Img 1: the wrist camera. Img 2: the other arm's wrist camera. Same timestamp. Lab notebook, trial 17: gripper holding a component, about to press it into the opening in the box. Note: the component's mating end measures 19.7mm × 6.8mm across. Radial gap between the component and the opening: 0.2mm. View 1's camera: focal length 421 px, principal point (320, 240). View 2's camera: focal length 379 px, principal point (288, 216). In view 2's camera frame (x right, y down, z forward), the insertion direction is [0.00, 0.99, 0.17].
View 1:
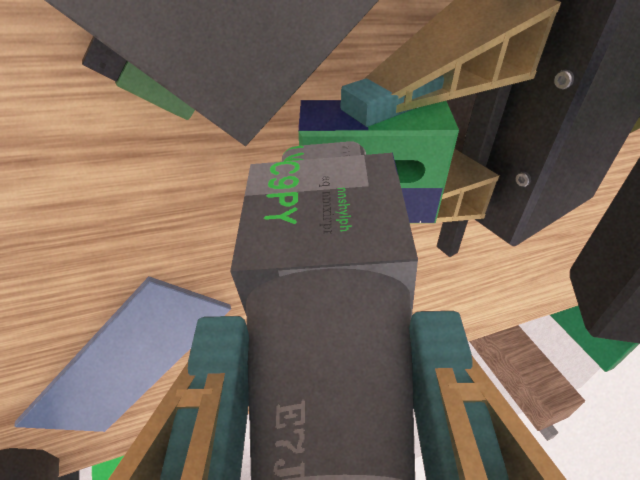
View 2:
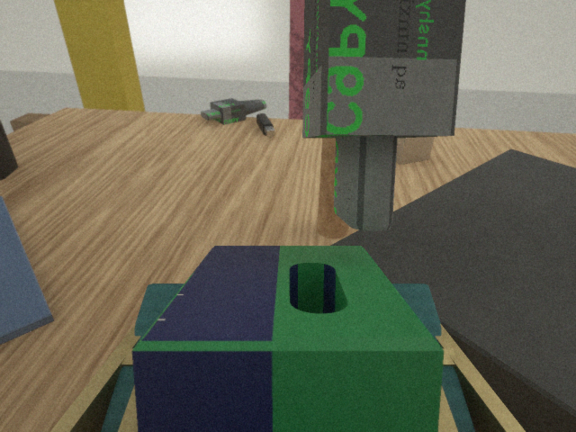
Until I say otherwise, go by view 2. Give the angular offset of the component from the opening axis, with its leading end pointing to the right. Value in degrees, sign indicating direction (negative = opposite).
-1
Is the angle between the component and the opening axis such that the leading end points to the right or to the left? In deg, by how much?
Left, 1 degree
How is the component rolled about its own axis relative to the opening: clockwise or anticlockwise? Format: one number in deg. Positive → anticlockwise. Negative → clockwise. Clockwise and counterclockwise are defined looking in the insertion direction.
5
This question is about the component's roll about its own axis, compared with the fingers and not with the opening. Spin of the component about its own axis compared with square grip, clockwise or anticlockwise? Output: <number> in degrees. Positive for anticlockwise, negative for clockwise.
3
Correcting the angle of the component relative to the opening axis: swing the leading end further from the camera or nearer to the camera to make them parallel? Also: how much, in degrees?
Nearer, 1 degree
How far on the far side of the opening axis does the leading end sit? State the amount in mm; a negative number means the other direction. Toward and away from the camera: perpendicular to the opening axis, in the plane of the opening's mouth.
17
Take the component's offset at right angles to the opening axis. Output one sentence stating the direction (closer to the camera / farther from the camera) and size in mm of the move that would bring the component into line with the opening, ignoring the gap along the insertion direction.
Move it 17 mm closer to the camera.
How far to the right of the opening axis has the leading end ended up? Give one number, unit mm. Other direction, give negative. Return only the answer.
7
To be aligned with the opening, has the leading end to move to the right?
No
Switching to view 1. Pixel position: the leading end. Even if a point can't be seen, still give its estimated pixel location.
(323, 155)
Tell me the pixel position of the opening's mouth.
(386, 171)
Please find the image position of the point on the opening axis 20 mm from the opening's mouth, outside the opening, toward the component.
(395, 224)
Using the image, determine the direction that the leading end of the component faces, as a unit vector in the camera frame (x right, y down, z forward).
[-0.01, -0.70, 0.71]
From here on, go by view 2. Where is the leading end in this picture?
(359, 219)
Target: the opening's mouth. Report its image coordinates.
(315, 283)
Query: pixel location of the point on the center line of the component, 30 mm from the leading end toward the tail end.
(367, 40)
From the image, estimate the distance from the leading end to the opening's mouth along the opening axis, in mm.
6 mm
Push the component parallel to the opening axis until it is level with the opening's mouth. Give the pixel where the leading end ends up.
(358, 252)
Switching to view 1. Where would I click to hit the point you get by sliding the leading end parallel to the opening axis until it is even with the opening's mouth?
(323, 141)
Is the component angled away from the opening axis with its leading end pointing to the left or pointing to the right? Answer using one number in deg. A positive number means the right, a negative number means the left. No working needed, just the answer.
-1
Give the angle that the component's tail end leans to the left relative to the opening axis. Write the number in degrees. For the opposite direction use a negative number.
-1
